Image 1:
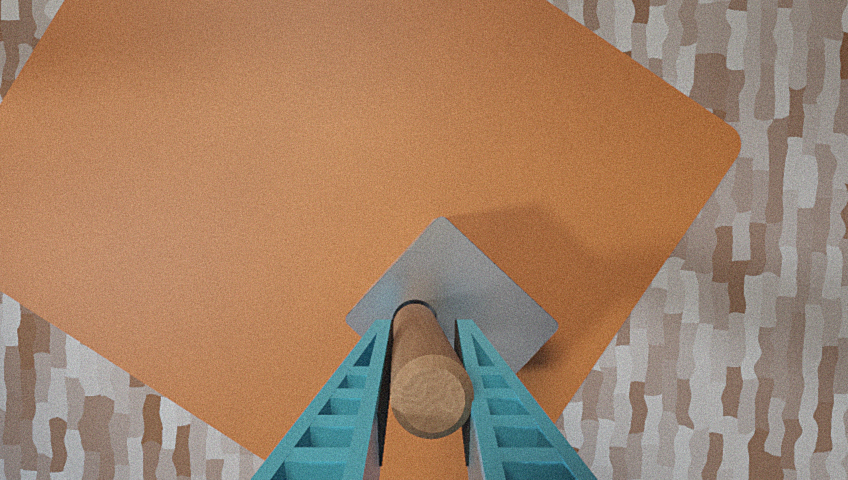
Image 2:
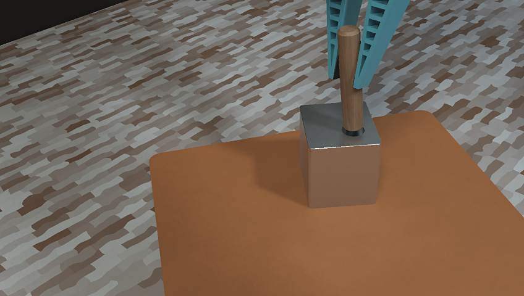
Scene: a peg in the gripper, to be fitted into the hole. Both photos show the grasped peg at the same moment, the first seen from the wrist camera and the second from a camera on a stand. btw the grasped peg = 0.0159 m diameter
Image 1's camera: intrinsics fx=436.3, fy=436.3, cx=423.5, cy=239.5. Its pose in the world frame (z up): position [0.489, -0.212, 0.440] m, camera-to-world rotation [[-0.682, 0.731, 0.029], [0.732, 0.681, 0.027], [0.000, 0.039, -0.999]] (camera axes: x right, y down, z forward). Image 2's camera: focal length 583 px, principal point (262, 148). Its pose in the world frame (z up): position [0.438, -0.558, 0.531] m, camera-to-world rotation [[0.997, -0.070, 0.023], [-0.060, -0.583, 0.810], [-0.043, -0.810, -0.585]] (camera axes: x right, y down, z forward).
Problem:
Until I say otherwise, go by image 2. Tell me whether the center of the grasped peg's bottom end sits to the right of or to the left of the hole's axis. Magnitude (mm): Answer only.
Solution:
right, 0.1 mm

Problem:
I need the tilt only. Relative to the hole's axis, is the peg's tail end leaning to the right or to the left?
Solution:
left

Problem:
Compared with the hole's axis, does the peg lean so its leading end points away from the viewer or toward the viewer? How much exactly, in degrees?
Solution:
away, 1 degree

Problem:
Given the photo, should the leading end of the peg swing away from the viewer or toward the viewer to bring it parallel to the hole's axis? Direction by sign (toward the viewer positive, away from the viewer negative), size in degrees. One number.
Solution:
1
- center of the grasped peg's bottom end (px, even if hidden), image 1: (414, 324)
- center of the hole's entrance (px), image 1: (415, 322)
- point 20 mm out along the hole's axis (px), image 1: (413, 336)
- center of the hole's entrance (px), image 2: (353, 129)
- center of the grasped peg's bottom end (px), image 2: (353, 126)
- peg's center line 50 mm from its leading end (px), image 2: (350, 69)
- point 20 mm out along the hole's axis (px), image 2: (354, 108)
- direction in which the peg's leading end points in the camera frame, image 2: [0.13, 0.80, 0.58]
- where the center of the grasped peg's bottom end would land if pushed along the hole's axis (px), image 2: (353, 129)
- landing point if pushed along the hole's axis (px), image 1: (414, 322)
